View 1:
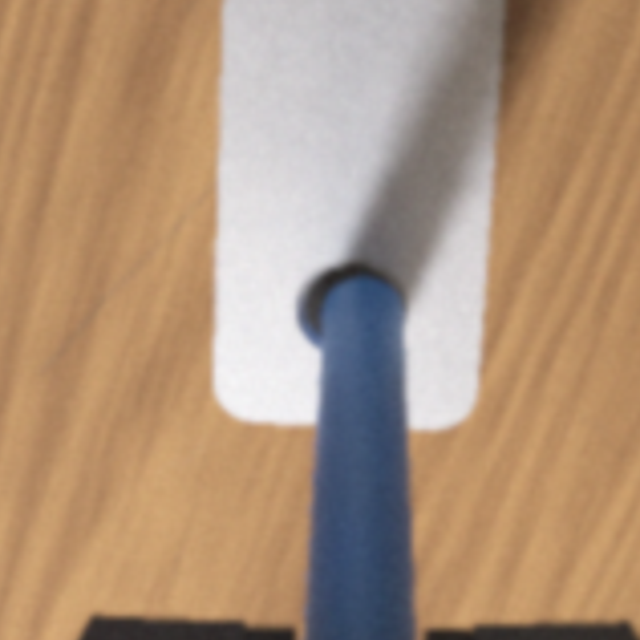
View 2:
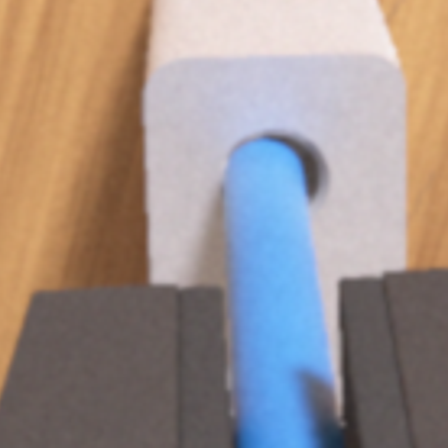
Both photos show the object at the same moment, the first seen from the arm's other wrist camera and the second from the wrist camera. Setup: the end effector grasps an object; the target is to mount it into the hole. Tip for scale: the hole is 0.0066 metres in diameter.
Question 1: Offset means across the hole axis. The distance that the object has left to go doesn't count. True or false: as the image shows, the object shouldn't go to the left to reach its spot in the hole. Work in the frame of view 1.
False
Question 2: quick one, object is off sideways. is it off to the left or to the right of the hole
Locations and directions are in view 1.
to the right
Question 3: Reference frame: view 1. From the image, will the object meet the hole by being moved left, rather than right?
Yes
